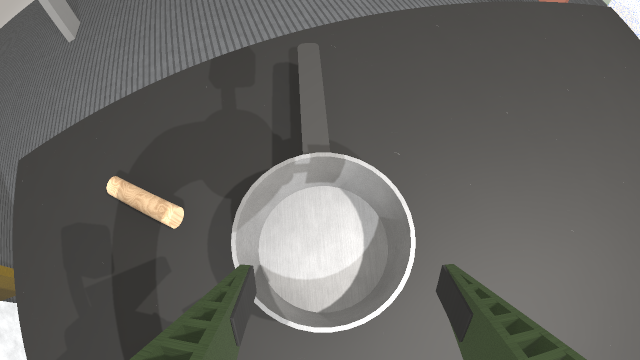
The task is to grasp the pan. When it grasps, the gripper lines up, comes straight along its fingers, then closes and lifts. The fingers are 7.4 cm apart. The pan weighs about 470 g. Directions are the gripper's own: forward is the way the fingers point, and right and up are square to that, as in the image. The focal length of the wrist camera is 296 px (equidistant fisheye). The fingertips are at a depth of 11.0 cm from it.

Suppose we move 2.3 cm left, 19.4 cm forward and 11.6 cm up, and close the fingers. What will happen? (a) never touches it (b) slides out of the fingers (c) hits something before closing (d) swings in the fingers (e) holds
a

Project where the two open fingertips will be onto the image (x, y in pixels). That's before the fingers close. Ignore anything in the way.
(273, 43) and (351, 42)

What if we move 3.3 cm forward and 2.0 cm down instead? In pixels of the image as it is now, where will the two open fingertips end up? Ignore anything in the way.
(271, 271) and (412, 271)

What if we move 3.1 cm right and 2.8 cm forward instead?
(332, 246) and (475, 242)

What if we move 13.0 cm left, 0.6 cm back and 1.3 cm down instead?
(45, 271) and (139, 295)

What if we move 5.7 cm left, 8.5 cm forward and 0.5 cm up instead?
(201, 192) and (309, 194)
